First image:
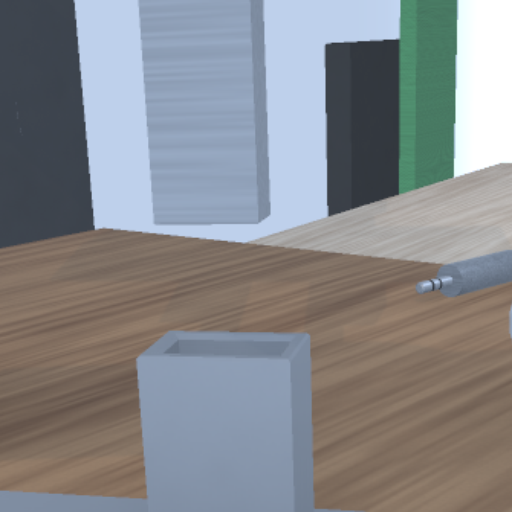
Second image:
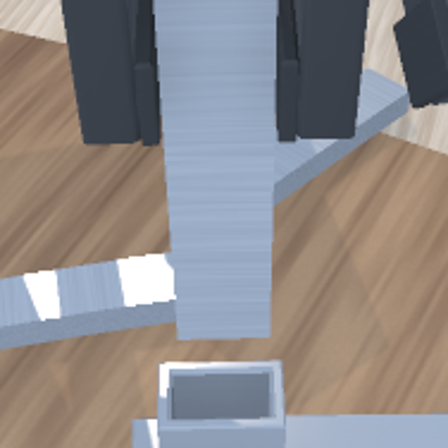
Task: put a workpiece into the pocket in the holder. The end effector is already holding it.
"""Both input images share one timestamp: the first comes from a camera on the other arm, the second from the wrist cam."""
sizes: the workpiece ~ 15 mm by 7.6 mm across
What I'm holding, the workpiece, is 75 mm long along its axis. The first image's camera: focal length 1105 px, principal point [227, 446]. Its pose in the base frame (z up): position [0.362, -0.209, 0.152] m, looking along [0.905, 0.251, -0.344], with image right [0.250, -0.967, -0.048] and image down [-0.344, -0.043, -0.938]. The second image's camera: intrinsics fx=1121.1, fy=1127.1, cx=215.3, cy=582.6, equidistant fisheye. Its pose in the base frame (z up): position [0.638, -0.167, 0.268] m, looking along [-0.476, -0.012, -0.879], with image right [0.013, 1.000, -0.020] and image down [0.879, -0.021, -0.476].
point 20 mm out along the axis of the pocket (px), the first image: [218, 206]
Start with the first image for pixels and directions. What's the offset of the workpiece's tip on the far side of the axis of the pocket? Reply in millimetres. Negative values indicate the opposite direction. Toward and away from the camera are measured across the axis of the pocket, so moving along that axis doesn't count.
-0.4
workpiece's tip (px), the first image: [212, 220]
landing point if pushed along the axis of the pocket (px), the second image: [224, 390]
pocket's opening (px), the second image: [220, 393]
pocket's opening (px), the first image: [225, 344]
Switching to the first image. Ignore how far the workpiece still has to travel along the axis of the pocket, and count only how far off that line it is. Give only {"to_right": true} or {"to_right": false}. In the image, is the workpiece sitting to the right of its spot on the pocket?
{"to_right": false}
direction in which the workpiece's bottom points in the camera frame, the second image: [0.02, 0.48, 0.88]
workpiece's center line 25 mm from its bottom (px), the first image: [203, 31]
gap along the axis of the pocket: 18.2 mm
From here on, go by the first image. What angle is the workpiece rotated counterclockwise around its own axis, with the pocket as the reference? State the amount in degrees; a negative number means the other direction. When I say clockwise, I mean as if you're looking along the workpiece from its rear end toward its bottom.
0
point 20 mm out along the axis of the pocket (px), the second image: [218, 317]
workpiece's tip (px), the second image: [223, 322]
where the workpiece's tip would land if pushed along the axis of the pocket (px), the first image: [219, 345]
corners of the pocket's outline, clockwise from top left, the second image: [172, 372], [268, 370], [271, 414], [171, 416]
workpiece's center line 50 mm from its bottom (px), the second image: [217, 74]
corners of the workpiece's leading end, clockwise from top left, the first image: [154, 225], [170, 216], [270, 215], [258, 224]
